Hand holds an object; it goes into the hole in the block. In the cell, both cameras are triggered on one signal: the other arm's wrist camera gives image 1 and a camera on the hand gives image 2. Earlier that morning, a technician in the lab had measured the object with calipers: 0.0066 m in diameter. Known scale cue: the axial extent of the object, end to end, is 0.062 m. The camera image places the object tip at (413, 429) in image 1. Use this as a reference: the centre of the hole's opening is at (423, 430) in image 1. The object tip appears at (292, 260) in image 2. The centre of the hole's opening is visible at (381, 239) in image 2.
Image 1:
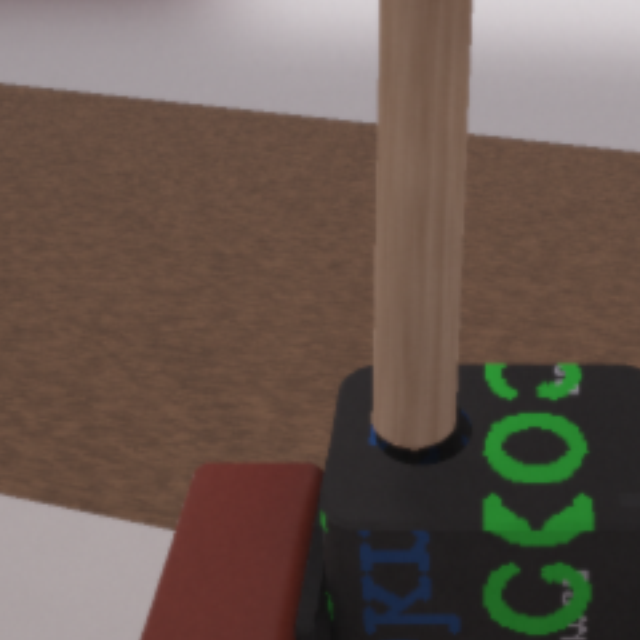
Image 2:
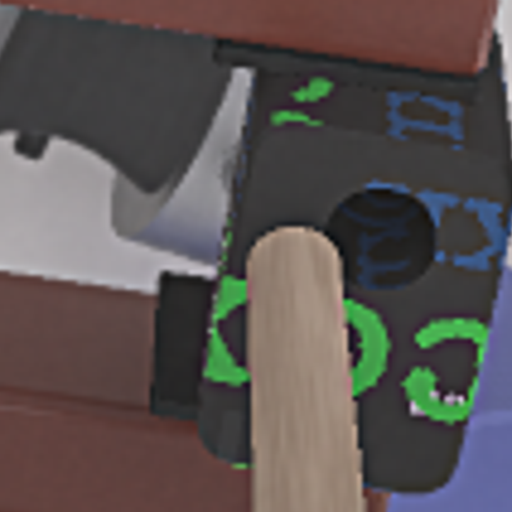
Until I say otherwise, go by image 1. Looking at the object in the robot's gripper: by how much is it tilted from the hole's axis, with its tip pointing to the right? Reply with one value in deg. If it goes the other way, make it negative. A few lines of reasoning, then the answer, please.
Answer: Tip at (413, 429)
30 mm back along its center line: (423, 82)
If it were straight, that would be at (401, 96)
The difference has a component of 22.6 px to the right
At about 14.06 px/mm, that's 22.6 / 14.06 = 1.6 mm
Its tail end leans asin(1.6 / 30) = 3° that way, so its tip points to the left
Answer: -3

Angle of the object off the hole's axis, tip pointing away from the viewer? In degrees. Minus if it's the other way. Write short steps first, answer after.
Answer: If it were straight, the object would be seen about 48° from end-on
It's seen about 53° from end-on
Its tail end leans 53 - 48 = 5° away from the viewer, so its tip points toward the viewer
Answer: -5

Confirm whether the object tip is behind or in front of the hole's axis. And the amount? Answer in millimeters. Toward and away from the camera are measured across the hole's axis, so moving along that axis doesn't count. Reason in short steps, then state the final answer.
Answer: Image 1: tip at (413, 429), hole at (423, 430)
Image 2: tip at (292, 260), hole at (381, 239)
Let g be the gap along the axis, d the offset away from image 1's camera, and s the offset to the right in image 1
s ≈ -0.8 mm
In image 1 it looks 0.1 mm out along the axis: 0.75 g + 0.66 d = 0.1
In image 2 it looks -6.3 mm across the axis (right is positive): 0.99 d - 0.11 s = -6.3
Solving: g = 5.8 mm, d = -6.5 mm
Answer: 6.5 mm in front

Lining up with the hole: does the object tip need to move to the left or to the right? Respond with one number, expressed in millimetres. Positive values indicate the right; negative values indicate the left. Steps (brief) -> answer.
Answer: Tip at (413, 429), hole at (423, 430)
Gap along the axis ≈ 5.8 mm
Pushed straight in, it lands at (415, 484)
Its miss has a component of 9.6 px to the left
Scale that way ≈ 11.9 px/mm
Offset = 9.6 / 11.9 = 0.8 mm
Answer: 0.8
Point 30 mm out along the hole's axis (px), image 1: (413, 125)
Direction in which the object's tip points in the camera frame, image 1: [-0.05, 0.94, 0.34]
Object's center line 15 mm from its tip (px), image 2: (301, 389)
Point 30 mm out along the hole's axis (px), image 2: (381, 481)
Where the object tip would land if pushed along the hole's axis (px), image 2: (295, 220)
